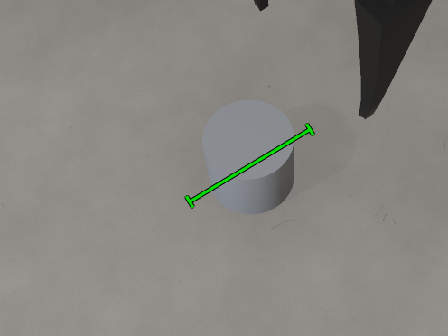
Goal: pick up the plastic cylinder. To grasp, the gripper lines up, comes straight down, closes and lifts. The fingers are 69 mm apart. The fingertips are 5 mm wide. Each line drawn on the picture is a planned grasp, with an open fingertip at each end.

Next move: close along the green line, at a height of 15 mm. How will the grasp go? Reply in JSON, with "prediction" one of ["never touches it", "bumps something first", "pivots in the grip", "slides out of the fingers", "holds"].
{"prediction": "holds"}
